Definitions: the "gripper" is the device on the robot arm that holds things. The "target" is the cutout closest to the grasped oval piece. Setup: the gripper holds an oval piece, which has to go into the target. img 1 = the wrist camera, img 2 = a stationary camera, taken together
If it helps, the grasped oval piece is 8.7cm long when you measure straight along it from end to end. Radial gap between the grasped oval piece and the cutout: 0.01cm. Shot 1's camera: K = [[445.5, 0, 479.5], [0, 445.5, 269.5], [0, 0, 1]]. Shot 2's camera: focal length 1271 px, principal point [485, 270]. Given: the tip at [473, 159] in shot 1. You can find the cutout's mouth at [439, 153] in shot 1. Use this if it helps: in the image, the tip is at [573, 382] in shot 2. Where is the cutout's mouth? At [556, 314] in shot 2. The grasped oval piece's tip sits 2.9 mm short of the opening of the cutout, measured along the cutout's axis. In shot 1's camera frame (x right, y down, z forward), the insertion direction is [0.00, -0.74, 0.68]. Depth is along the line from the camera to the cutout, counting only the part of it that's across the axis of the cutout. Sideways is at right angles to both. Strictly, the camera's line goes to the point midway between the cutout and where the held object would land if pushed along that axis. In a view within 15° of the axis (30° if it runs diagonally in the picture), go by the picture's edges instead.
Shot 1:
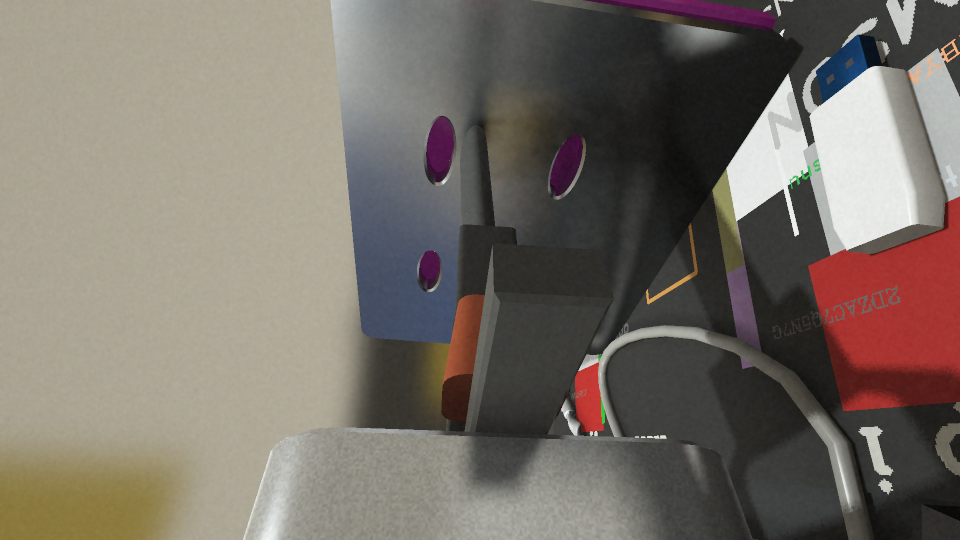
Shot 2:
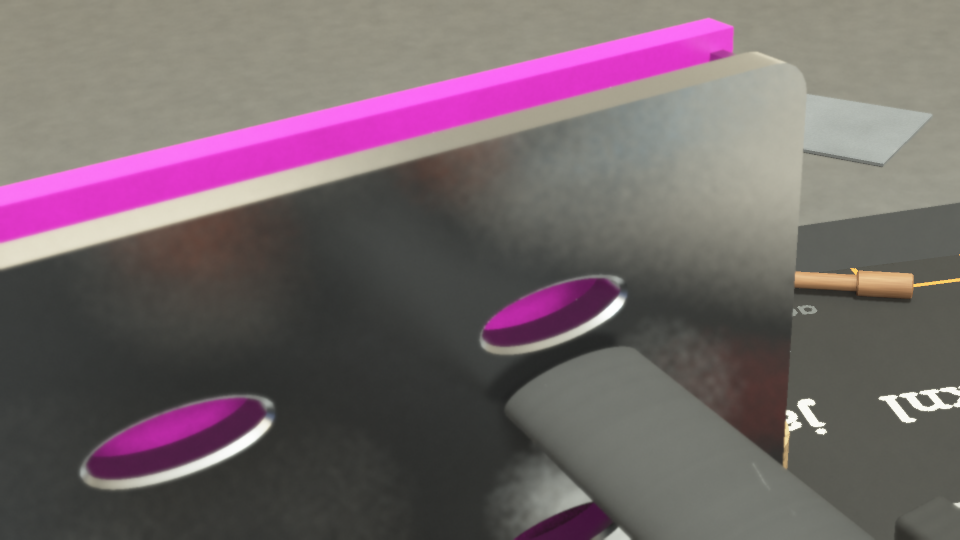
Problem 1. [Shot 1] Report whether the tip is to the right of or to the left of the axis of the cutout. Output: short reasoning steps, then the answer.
Tip at [473, 159], cutout at [439, 153]
Gap along the axis ≈ 2.9 mm
Pushed straight in, it lands at [473, 154]
Its miss has a component of 34.0 px to the right
Scale that way ≈ 2.9 px/mm
Offset = 34.0 / 2.9 = 11.7 mm
Answer: Right
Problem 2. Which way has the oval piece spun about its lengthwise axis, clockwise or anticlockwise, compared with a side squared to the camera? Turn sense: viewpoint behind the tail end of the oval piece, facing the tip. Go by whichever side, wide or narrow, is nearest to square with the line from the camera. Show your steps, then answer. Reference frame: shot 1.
Across its tip, its midline runs from [460, 159] to [486, 160]
Square to the camera, that would run from [460, 160] to [486, 158]
So it's rolled about 7° clockwise
Answer: Clockwise
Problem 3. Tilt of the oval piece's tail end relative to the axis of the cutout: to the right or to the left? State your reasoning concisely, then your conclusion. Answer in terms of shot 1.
Tip at [473, 159]
30 mm back along its center line: [477, 217]
If it were straight, that would be at [472, 217]
The difference has a component of 4.5 px to the right
At about 3.36 px/mm, that's 4.5 / 3.36 = 1.3 mm
Its tail end leans asin(1.3 / 30) = 2° that way, so its tip points to the left
Answer: Right
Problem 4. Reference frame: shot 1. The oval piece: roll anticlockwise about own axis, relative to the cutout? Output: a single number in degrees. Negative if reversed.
3
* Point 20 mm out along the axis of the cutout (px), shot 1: [435, 188]
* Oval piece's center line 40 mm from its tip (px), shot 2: [731, 521]
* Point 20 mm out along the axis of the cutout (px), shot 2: [628, 369]
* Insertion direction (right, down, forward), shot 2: [-0.49, -0.38, 0.78]
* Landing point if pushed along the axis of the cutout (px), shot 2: [563, 374]
